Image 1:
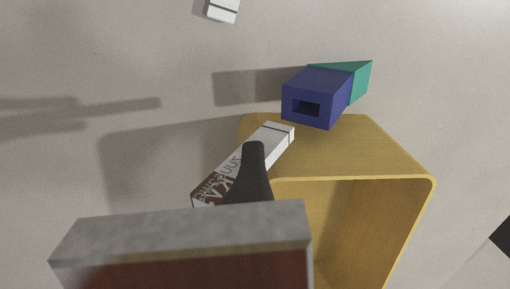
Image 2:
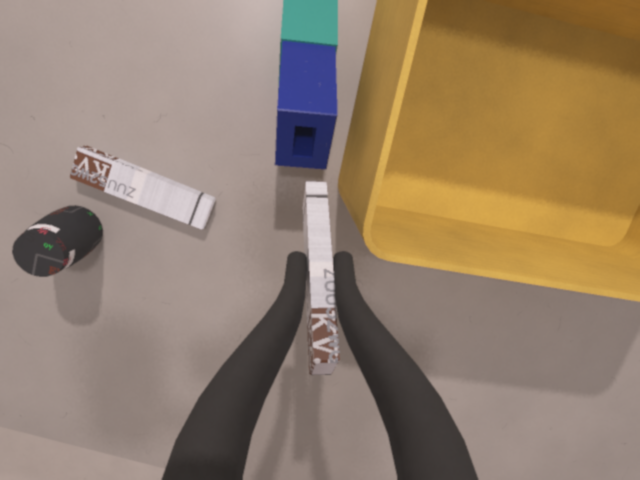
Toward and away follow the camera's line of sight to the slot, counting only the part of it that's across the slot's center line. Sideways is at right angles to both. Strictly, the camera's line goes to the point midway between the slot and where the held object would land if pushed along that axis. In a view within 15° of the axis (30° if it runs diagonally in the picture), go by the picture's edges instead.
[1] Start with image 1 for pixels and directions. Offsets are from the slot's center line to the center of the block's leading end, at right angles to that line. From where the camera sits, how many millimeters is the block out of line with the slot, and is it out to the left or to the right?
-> 1.3 mm, to the left
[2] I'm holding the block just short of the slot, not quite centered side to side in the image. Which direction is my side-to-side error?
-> Leftward.
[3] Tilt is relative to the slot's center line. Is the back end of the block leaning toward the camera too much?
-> No
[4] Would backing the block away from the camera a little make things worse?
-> Yes
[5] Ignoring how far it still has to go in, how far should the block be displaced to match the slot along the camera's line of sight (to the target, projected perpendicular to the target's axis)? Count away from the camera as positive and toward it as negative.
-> -6.7 mm
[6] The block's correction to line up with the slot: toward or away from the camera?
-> Toward
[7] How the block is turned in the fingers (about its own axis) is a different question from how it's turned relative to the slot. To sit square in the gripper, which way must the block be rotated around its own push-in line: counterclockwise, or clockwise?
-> It must be rotated counterclockwise, by 6 degrees.
